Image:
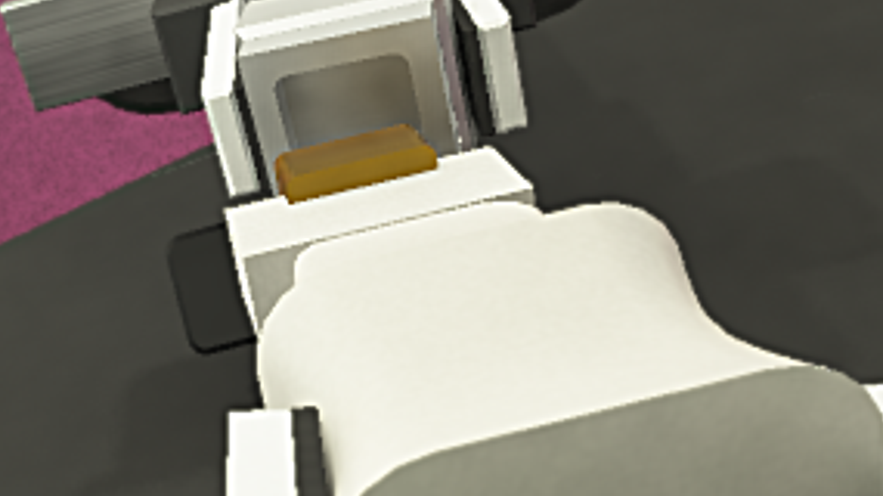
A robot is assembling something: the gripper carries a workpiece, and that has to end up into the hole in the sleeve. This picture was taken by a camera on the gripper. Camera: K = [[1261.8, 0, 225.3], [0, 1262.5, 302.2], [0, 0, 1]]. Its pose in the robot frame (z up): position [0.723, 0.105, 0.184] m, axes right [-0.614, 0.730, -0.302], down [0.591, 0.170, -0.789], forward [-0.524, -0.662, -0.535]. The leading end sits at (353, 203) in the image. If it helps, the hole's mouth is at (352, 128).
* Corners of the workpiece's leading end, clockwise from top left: (274, 155), (410, 123), (428, 248), (298, 280)
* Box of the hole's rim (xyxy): [271, 50, 432, 201]
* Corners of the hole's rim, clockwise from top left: (271, 78), (406, 50), (432, 178), (302, 201)
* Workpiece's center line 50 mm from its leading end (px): (485, 408)
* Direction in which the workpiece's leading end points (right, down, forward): [-0.13, -0.42, 0.90]
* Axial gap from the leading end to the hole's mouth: 20.0 mm
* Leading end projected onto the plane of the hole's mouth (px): (364, 141)
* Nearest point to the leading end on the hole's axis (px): (339, 189)
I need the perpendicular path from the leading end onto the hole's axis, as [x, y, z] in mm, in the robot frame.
[0.4, -1.1, 2.1]
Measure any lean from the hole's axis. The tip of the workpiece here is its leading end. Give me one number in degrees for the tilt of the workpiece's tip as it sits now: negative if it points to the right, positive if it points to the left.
+16°
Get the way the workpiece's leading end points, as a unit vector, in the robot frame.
[-0.64, -0.76, -0.11]
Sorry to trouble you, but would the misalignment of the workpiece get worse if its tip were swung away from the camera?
Yes
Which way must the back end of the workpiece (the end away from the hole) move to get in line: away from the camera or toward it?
Away from the camera
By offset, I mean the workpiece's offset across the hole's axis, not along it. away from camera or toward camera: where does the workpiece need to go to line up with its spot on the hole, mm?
toward camera, 1.4 mm
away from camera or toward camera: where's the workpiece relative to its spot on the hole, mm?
away from camera, 1.4 mm
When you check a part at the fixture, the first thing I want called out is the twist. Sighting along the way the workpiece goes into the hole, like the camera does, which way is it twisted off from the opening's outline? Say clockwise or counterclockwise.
clockwise
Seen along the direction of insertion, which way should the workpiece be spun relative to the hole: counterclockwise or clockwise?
It should be spun counterclockwise.
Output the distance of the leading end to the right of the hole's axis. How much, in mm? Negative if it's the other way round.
+1.9
